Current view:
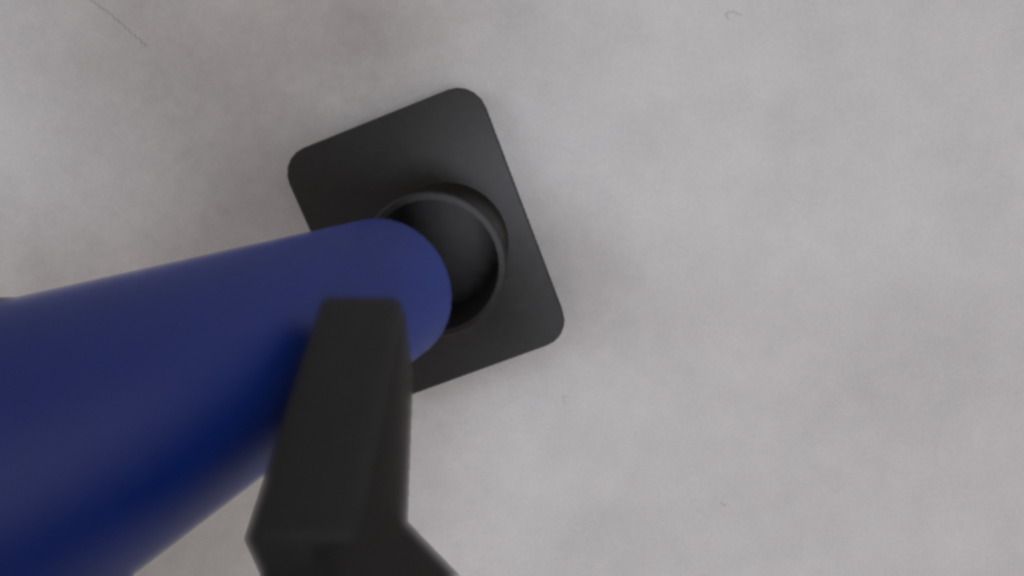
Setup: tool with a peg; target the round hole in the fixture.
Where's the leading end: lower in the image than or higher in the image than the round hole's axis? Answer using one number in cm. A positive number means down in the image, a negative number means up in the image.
-0.01

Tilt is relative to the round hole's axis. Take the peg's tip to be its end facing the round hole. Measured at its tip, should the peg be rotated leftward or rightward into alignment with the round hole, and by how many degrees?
Leftward, 14°

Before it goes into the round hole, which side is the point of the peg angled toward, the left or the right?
It's angled toward the right.
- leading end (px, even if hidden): (386,289)
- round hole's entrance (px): (432,266)
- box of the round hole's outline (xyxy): [365, 199, 498, 330]
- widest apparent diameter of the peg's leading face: 123 px
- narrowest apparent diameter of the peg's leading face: 109 px
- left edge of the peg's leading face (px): (331,286)
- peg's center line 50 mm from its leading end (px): (189,381)
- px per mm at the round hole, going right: 4.7
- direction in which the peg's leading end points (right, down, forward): [0.26, -0.20, 0.95]

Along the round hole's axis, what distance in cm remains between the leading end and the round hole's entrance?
Unclear from nearly end-on: roughly 1.90 to 3.50 cm. A side view would settle it.
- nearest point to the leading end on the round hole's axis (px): (416,290)
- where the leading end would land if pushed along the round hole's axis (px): (407,266)
